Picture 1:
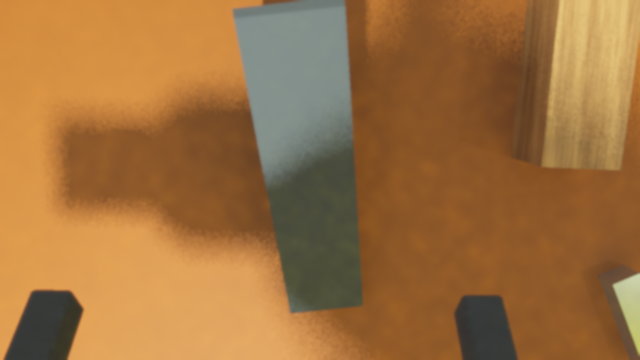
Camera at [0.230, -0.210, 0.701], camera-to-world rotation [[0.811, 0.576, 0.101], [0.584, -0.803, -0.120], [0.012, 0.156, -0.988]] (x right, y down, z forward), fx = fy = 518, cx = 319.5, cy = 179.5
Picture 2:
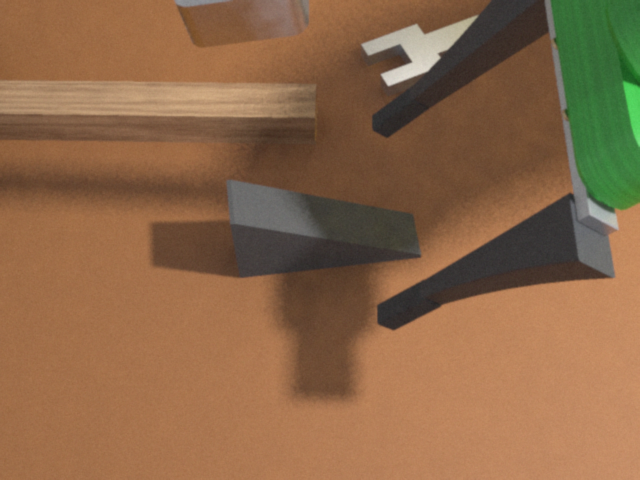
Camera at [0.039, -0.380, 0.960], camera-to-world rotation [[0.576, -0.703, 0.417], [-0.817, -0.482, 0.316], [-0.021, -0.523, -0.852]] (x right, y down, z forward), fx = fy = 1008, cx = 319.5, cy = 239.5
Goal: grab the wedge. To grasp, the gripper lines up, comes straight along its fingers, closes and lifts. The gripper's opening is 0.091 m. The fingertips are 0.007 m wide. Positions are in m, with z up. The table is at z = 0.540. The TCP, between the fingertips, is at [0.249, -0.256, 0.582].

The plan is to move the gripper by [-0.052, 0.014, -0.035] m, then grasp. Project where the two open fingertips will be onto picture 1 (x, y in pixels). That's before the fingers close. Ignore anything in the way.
[4, 119] and [314, 124]

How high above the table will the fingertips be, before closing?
0.007 m

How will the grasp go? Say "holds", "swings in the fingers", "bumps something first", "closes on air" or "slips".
bumps something first

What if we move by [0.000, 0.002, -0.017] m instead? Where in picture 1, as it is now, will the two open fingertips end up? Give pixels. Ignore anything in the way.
[111, 269] and [445, 273]

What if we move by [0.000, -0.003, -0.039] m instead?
[130, 258] and [418, 262]
